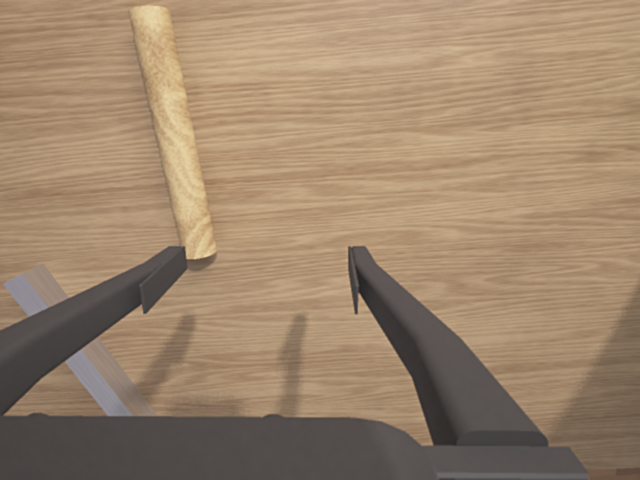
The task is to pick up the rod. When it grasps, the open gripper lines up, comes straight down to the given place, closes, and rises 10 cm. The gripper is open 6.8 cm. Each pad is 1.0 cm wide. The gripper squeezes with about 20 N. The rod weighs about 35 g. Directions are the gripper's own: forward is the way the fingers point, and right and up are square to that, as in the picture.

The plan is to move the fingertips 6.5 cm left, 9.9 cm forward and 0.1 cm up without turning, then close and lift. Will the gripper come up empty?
No.

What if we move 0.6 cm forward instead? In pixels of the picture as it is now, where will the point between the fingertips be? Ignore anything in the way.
(269, 252)

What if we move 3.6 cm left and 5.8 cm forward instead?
(218, 223)
